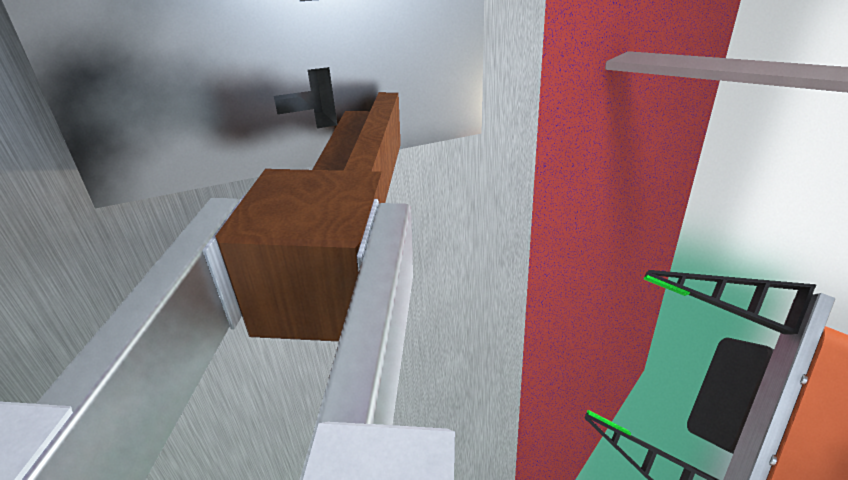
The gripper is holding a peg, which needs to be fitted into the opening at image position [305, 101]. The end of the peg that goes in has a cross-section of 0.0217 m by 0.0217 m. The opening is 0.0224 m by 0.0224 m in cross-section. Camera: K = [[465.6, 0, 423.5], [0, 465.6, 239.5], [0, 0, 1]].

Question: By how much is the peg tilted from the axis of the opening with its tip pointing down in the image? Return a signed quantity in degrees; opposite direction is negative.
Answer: -7
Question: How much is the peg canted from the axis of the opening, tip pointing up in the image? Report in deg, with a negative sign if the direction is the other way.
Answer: 7
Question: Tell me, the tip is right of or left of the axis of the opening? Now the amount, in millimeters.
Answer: right, 25.0 mm
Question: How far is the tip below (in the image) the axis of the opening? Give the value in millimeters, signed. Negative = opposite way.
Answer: 8.2
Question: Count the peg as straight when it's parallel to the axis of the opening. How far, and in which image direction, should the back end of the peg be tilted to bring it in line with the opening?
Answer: 29° to the right
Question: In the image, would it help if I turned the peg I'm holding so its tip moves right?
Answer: No
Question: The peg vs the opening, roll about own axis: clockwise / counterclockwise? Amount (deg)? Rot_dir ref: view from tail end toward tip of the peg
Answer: clockwise, 1°
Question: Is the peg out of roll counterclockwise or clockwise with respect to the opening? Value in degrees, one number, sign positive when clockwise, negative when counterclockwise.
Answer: 1
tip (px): (372, 118)
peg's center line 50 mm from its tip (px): (347, 178)
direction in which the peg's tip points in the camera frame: [0.07, -0.59, 0.81]
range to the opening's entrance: 19.2 cm
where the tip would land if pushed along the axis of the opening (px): (368, 115)
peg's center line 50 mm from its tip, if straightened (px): (425, 156)
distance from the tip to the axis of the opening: 26.3 mm
